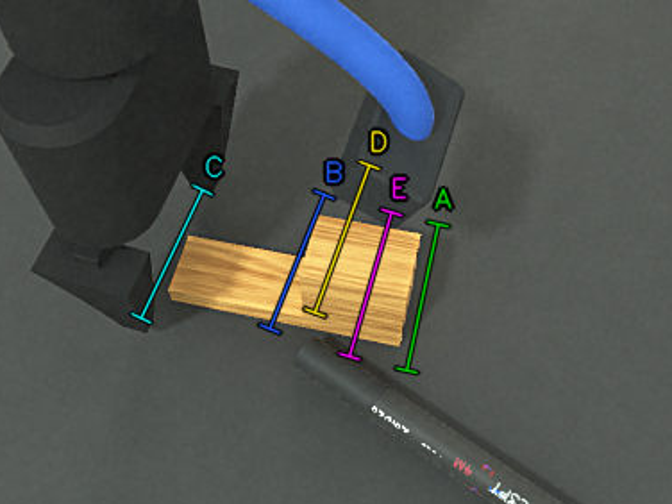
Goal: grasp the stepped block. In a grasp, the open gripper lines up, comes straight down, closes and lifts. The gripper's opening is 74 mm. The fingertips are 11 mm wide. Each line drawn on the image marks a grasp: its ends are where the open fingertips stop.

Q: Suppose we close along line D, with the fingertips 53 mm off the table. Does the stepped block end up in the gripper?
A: No
